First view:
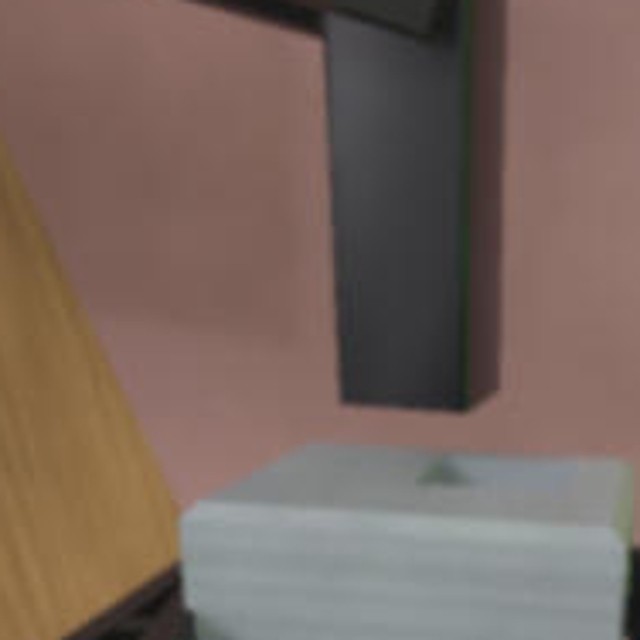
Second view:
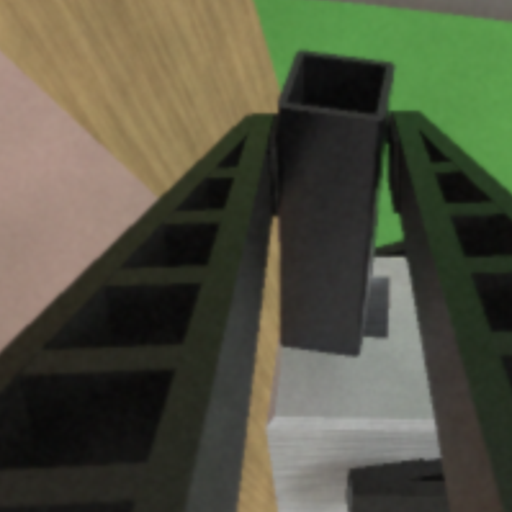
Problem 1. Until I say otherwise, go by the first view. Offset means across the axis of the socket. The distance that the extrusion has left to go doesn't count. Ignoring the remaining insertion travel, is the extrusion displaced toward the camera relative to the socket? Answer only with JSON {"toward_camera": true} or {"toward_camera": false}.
{"toward_camera": false}

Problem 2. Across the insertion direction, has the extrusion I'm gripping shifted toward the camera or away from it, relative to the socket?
It has shifted away from the camera.

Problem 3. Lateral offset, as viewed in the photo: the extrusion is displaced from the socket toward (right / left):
Left

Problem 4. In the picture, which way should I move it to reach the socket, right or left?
right

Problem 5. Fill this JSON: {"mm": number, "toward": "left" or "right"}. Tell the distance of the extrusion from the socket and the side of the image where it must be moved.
{"mm": 8.8, "toward": "right"}

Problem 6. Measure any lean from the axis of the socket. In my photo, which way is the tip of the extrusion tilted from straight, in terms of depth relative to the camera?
Away from the camera

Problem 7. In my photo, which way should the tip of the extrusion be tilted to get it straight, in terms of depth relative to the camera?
Toward the camera
